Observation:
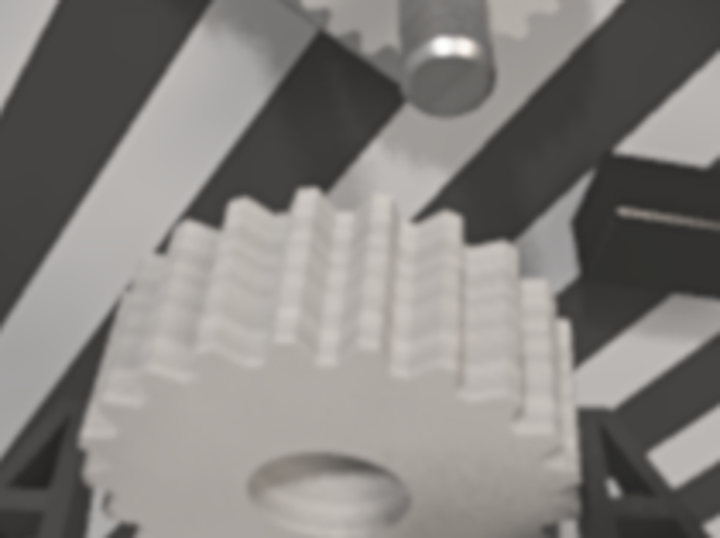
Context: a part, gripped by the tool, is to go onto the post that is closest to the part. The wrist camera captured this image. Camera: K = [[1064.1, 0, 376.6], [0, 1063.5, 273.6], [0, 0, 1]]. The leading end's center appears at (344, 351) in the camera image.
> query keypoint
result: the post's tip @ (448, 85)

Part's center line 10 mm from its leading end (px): (337, 421)
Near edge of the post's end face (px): (449, 52)
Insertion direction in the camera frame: [-0.01, -0.73, 0.69]
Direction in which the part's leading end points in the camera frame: [0.07, -0.74, 0.67]
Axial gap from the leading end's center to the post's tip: 40.7 mm
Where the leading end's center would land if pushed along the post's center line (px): (349, 134)
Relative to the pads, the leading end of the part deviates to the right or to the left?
Right
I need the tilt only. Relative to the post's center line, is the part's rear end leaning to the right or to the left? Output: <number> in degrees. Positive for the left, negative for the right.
4
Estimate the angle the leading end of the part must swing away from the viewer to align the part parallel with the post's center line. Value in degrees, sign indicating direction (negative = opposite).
1
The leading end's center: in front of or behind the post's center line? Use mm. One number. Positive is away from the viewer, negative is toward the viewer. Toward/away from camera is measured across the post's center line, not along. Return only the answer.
8.1
